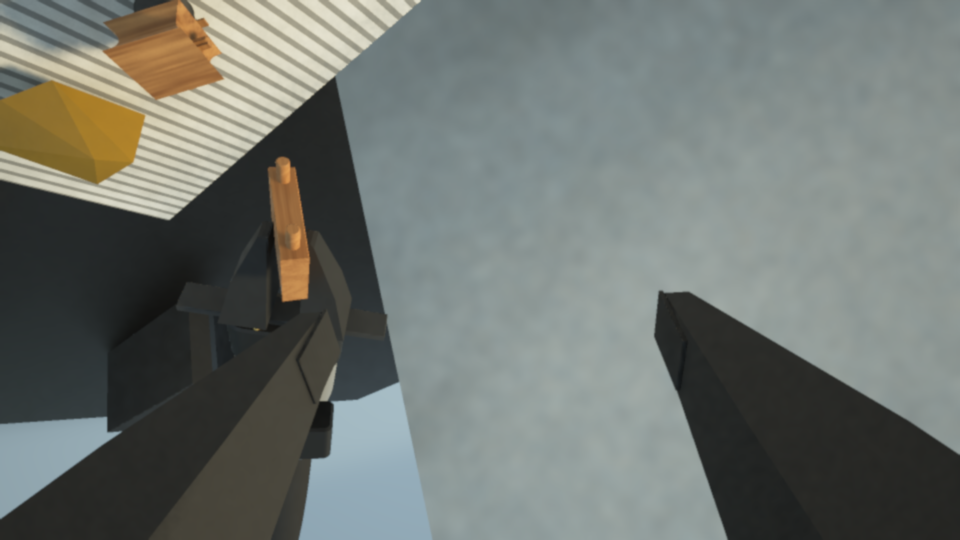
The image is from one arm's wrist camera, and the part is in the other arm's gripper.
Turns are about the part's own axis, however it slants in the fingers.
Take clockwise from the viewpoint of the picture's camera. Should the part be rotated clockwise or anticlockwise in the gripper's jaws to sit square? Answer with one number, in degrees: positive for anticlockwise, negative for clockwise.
-20
